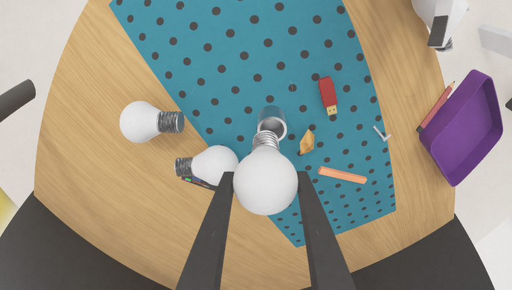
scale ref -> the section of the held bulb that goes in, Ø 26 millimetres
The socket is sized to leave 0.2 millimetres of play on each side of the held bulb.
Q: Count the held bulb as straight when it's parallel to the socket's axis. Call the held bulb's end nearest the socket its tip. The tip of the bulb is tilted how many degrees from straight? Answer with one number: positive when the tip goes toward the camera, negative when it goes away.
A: +4°
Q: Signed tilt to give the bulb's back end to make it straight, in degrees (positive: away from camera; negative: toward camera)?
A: -4°
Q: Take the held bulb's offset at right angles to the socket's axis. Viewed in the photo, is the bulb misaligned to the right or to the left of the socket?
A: Left
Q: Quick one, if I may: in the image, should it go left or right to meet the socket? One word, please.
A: right
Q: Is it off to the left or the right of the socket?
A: left
